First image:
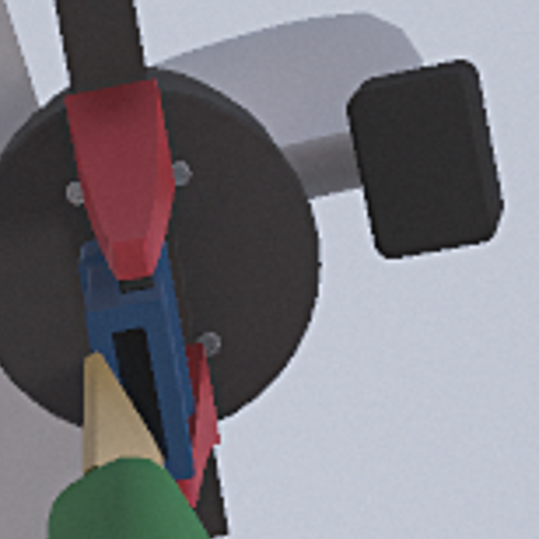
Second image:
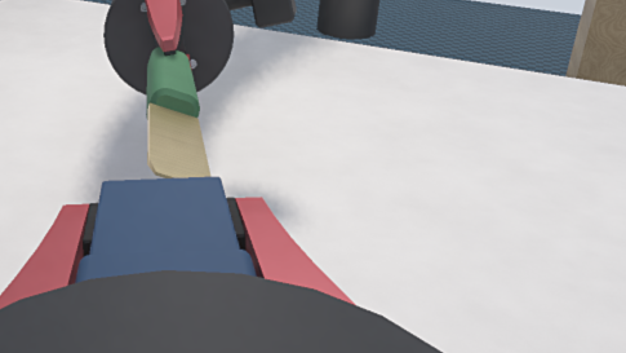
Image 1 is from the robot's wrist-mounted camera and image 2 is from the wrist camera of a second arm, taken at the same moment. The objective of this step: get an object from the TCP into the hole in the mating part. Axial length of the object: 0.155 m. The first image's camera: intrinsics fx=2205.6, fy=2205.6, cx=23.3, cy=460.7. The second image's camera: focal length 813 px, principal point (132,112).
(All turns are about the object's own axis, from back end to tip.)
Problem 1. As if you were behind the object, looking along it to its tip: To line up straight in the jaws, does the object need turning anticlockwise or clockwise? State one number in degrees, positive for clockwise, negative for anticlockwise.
+28.2
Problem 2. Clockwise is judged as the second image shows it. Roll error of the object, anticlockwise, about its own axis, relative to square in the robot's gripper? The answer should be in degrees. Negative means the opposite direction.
-28.2
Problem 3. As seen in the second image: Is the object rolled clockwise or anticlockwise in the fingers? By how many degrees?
Clockwise, 28.2°
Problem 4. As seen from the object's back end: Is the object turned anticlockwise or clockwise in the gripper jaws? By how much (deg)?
Anticlockwise, 28.2°
